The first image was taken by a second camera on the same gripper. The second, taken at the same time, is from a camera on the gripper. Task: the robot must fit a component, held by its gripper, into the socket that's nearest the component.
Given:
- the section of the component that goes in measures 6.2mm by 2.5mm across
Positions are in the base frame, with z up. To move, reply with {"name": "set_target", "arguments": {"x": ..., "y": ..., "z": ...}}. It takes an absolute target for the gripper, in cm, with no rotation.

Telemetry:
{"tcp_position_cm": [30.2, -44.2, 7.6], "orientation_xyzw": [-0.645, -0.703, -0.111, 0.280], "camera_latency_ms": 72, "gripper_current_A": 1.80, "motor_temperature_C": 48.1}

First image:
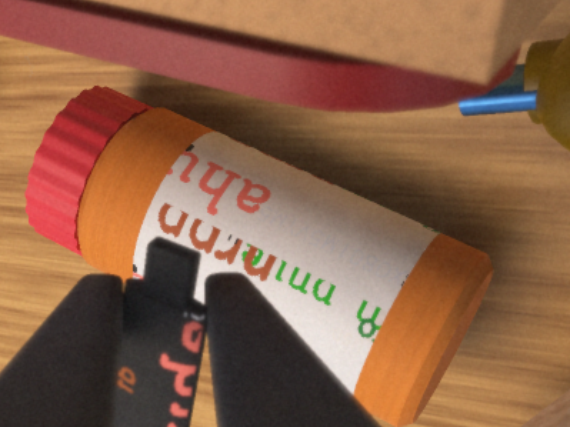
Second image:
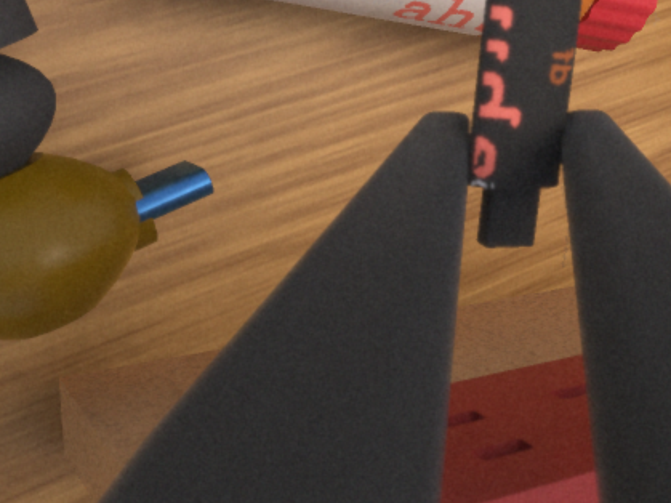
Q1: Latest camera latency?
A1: 72 ms
